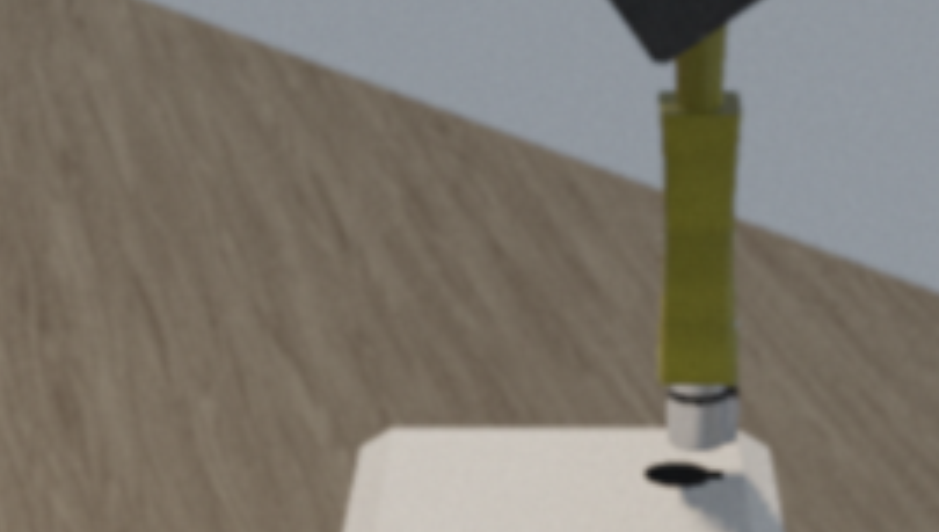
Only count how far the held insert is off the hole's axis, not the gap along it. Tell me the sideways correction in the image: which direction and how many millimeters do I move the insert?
Left, 1.2 mm
